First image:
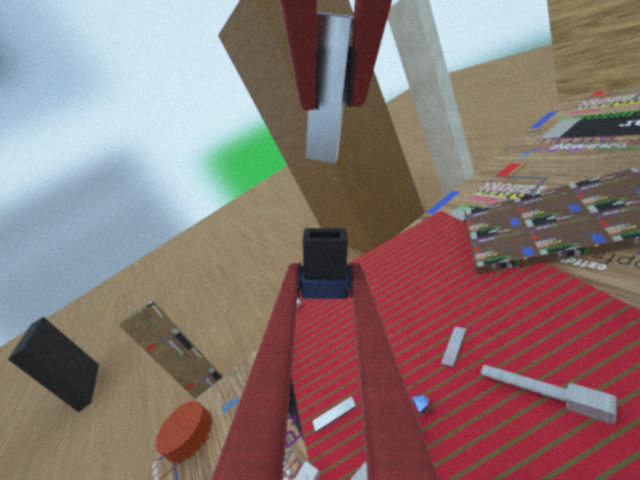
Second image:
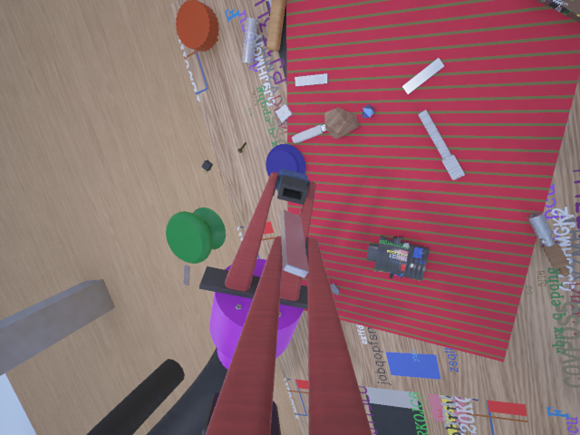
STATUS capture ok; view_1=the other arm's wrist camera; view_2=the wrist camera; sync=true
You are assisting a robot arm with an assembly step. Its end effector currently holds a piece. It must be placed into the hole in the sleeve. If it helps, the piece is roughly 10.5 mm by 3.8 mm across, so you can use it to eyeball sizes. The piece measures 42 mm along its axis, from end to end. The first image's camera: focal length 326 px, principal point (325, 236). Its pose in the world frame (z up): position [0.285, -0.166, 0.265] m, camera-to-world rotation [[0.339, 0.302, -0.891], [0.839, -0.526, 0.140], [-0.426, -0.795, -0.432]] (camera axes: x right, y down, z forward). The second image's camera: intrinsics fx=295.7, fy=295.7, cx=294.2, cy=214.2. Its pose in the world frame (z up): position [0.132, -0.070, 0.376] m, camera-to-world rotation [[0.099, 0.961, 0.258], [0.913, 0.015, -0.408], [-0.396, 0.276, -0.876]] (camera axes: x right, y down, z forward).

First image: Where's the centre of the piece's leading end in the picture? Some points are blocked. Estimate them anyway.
(321, 159)
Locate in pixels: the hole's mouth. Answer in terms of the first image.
(325, 233)
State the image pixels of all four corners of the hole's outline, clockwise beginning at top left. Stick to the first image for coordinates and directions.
(310, 230), (339, 230), (340, 237), (309, 237)
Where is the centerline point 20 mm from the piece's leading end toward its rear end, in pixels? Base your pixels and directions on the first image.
(326, 99)
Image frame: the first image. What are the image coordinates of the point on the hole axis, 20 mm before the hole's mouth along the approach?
(325, 186)
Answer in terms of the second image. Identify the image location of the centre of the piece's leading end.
(290, 215)
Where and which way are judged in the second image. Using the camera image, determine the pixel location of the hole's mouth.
(292, 194)
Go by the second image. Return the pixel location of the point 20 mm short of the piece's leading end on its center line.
(292, 238)
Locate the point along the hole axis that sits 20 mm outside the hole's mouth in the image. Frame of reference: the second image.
(293, 206)
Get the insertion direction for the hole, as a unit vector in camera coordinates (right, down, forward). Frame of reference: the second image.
[-0.02, -0.41, 0.91]
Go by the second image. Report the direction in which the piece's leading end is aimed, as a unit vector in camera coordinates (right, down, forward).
[-0.06, -0.55, 0.83]
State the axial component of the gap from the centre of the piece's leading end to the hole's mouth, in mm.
30.3 mm
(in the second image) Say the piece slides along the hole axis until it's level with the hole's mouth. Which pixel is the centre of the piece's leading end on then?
(290, 195)
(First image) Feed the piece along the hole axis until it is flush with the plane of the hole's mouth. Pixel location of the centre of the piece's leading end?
(322, 235)
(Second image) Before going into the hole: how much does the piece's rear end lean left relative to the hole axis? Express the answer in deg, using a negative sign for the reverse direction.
-2
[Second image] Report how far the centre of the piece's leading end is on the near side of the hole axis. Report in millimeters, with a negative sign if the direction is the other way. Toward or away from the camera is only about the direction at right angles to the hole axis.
-0.9
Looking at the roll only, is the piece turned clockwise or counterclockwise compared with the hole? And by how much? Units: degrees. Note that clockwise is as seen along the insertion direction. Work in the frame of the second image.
Clockwise, 15 degrees
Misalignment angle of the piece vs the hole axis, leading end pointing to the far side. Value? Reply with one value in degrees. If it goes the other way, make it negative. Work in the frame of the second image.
-9
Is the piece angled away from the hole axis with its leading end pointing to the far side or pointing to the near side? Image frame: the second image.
Near side
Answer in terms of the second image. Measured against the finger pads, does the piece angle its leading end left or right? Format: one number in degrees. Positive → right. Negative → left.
-5
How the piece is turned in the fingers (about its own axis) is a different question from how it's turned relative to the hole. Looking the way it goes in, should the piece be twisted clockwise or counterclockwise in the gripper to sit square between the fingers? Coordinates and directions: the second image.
It should be twisted counterclockwise in the gripper.
